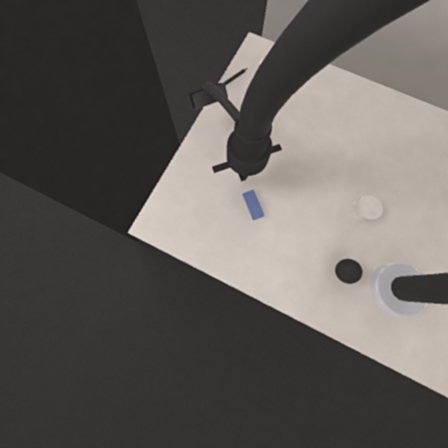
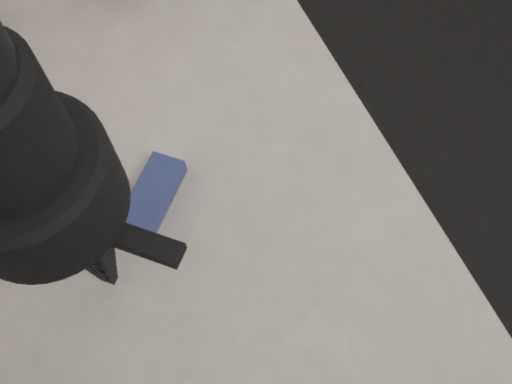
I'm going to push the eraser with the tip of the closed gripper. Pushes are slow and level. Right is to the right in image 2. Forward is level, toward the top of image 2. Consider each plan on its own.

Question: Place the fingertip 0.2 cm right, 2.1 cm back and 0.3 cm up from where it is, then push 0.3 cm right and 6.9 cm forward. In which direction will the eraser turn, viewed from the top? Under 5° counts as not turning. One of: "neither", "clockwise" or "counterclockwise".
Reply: clockwise

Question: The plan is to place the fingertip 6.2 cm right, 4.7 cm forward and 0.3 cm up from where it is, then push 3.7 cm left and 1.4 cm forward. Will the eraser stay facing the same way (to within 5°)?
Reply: No

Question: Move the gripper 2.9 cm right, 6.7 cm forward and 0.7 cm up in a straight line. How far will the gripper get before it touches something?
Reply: About 2.5 cm

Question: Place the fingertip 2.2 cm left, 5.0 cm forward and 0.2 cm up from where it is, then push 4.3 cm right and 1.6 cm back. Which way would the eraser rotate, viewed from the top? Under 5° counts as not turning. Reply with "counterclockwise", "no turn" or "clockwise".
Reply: counterclockwise

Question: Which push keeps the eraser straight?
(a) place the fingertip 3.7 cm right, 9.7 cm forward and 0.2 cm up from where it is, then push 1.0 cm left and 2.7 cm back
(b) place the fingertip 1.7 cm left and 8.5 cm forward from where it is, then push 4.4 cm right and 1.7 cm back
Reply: (a)

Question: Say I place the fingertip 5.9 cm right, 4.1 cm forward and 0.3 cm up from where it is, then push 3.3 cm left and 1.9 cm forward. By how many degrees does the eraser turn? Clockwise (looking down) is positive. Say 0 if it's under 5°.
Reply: -23

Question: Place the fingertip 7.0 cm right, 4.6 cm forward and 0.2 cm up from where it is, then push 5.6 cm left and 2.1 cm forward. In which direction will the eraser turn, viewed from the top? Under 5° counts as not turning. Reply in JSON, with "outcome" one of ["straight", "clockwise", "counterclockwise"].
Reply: {"outcome": "counterclockwise"}

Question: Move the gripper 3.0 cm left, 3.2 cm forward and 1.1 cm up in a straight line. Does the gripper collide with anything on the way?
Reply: No

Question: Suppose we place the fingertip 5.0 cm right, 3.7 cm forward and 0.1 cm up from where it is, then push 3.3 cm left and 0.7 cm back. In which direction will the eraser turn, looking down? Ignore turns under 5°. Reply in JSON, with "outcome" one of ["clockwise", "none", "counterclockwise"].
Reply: {"outcome": "clockwise"}

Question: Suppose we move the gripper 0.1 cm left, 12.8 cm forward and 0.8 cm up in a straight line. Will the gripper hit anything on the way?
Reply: Yes

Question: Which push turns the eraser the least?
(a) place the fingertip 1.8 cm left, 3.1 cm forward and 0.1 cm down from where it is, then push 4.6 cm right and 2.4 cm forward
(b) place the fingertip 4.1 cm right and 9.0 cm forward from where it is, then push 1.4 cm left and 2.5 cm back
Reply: (b)

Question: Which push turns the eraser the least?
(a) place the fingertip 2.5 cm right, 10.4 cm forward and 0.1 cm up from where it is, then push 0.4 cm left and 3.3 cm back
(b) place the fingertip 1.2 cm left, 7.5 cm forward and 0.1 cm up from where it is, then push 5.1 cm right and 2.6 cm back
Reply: (a)

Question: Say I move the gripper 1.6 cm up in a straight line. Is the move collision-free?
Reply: Yes

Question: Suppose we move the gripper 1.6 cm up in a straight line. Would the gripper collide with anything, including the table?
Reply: No.
